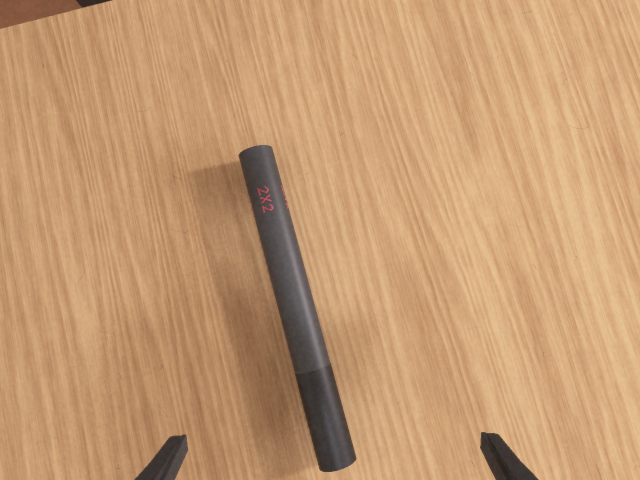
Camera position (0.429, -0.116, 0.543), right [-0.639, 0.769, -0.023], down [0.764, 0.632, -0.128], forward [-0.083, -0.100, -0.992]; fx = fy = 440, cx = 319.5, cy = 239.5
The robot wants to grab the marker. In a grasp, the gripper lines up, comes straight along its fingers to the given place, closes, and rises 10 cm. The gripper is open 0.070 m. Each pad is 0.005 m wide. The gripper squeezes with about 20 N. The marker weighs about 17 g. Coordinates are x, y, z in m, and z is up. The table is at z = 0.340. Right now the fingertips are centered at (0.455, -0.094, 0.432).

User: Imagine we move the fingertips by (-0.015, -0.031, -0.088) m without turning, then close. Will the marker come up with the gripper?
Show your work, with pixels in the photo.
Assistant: Open fingertips: (222, 305) and (378, 303)
Their height above the table: 0.004 m
Way in: clear.
The fingers overlap it by 0.013 m from their tips.
Width at the pads: 0.017 m
Once gripped, the pads press on it about 15° from head-on.
Weight: about 17 g
Center of mass: (295, 301)
The pads can hold that.
Answer: Yes.

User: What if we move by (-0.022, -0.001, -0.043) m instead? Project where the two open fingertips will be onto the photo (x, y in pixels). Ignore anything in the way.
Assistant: (270, 346) and (476, 344)
